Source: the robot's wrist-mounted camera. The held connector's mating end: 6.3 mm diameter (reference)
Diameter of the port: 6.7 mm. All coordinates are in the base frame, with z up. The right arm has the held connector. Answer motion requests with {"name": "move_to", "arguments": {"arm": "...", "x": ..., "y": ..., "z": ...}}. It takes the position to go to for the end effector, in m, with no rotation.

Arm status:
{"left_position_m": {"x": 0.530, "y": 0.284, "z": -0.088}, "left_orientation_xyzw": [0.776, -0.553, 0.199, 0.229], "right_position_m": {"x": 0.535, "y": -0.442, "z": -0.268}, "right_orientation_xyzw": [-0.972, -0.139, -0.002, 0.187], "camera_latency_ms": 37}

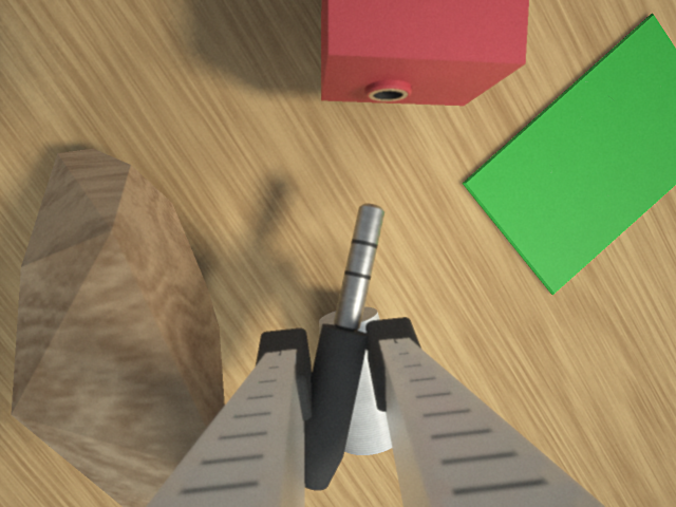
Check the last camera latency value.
37 ms
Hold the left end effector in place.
{"name": "move_to", "arguments": {"arm": "left", "x": 0.530, "y": 0.284, "z": -0.088}}
